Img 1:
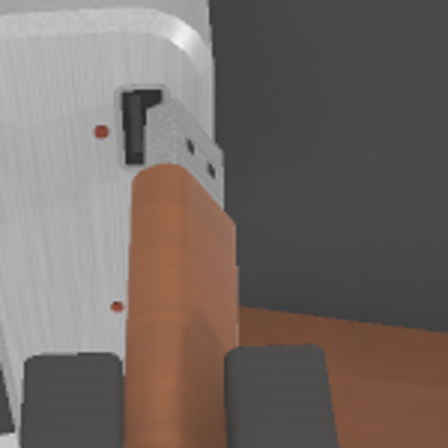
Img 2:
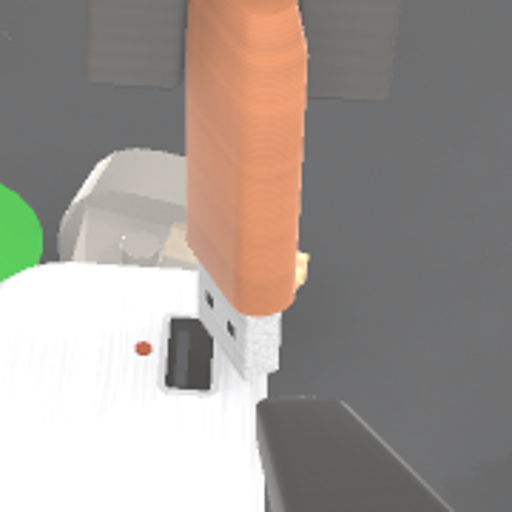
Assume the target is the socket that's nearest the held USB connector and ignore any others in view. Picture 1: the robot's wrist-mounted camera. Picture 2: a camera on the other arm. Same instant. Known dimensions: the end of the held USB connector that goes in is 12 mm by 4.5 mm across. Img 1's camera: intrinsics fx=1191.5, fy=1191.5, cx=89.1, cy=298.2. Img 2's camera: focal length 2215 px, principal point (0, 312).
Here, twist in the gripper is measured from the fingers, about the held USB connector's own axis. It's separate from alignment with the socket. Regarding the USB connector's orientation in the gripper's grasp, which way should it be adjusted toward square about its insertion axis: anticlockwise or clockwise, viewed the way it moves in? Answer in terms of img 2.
Clockwise
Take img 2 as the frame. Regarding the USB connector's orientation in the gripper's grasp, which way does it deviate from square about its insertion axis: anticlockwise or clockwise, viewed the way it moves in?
Anticlockwise
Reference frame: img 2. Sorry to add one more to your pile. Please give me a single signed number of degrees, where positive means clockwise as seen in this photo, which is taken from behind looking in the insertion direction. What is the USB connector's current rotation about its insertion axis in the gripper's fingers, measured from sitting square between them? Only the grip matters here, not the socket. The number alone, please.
-30
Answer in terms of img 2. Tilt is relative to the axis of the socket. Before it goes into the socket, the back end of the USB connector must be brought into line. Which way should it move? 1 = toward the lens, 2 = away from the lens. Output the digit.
2
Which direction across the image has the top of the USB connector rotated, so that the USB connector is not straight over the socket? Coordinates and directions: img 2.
Left
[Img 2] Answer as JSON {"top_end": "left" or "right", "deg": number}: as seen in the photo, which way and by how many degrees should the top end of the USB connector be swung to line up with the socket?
{"top_end": "right", "deg": 3}
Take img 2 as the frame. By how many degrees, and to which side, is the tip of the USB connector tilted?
3° to the right
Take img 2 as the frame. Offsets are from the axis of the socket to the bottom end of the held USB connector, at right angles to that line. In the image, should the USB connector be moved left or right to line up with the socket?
Left
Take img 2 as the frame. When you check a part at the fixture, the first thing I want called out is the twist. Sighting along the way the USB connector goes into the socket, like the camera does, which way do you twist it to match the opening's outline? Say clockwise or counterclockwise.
clockwise
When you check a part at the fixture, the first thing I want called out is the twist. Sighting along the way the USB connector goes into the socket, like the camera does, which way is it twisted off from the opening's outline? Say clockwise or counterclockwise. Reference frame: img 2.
counterclockwise
